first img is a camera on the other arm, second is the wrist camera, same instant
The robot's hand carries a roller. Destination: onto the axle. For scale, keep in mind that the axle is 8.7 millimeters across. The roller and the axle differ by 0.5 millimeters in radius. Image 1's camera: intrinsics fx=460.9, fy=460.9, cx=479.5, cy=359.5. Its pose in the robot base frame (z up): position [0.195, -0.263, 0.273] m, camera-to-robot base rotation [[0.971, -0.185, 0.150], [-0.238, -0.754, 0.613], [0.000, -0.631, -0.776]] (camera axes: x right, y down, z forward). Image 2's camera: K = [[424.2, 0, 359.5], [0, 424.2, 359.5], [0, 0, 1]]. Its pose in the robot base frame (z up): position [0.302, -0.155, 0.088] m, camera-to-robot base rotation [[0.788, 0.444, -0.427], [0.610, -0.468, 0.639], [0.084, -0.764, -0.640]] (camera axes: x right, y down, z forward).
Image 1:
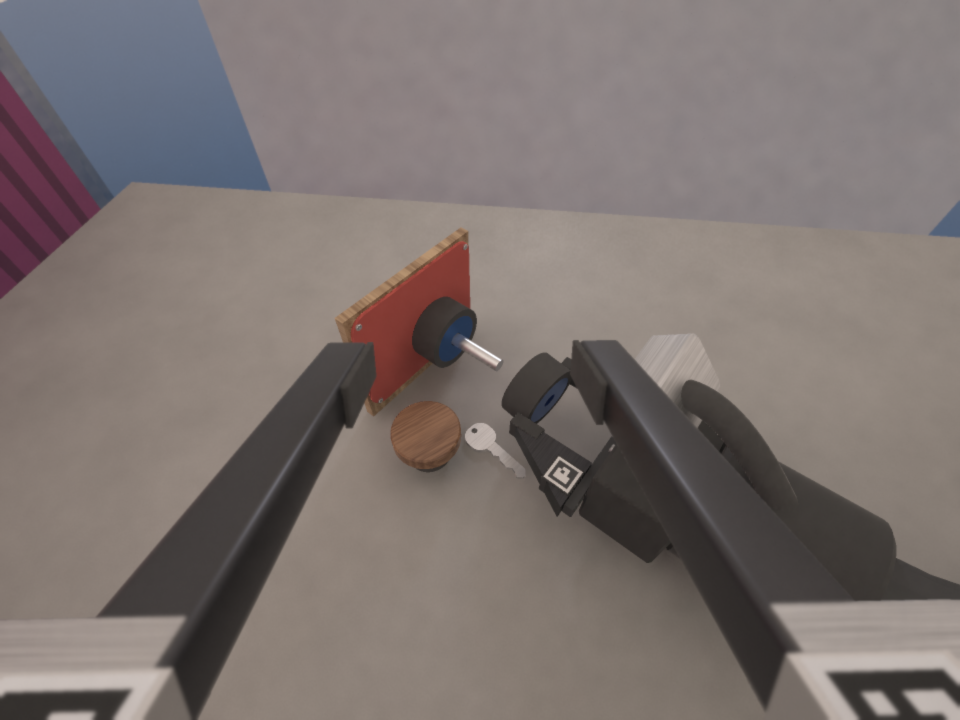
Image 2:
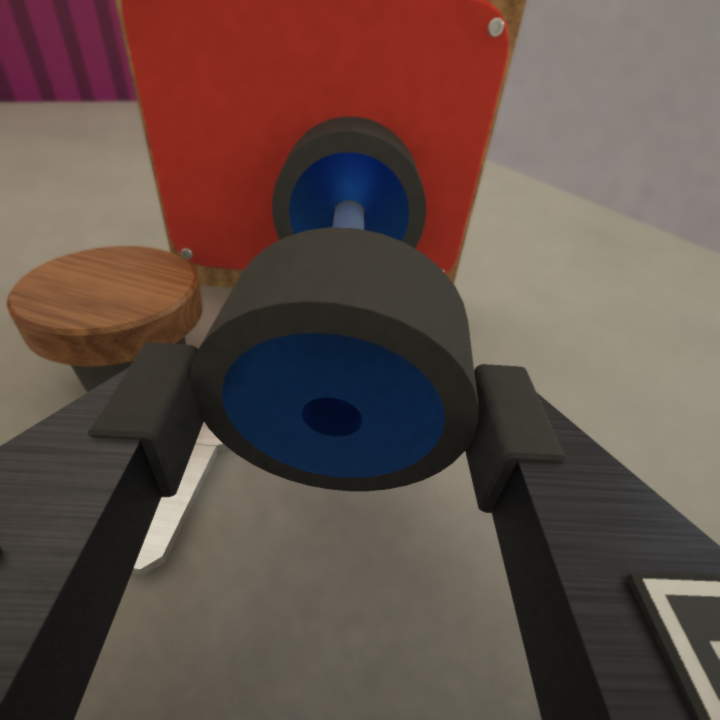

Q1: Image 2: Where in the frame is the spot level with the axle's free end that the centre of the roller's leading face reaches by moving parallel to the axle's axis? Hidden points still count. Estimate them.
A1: (350,284)
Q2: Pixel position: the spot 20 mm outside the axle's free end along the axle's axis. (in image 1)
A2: (524,381)
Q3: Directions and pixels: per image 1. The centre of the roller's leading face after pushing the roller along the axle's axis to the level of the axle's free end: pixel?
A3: (500,365)
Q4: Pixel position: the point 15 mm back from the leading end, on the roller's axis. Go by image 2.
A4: (336,393)
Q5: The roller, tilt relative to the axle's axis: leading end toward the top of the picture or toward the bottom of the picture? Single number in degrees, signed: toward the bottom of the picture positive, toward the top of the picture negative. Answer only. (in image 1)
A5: -7.0
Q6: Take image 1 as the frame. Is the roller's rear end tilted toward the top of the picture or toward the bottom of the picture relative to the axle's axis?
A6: Down
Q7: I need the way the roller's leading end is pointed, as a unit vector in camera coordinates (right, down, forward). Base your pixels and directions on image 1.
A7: [-0.71, -0.59, 0.38]
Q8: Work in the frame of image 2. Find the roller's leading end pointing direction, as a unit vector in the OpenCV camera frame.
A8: [0.11, -0.69, 0.72]
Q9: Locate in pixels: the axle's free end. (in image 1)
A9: (499,365)
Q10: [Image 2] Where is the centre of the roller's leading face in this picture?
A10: (348,334)
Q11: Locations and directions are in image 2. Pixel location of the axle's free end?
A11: (345,279)
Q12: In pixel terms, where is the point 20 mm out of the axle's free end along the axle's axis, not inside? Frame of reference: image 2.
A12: (342,332)
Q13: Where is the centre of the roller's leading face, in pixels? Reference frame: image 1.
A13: (524,380)
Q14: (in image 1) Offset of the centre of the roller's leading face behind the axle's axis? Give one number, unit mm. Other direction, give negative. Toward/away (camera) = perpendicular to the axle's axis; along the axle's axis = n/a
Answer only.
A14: 2
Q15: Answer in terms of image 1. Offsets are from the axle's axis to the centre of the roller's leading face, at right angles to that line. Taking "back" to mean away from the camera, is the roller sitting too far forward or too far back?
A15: too far back
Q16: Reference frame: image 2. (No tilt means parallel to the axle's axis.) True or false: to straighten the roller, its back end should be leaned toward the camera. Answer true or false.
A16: true
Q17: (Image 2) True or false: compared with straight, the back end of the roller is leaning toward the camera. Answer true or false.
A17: false
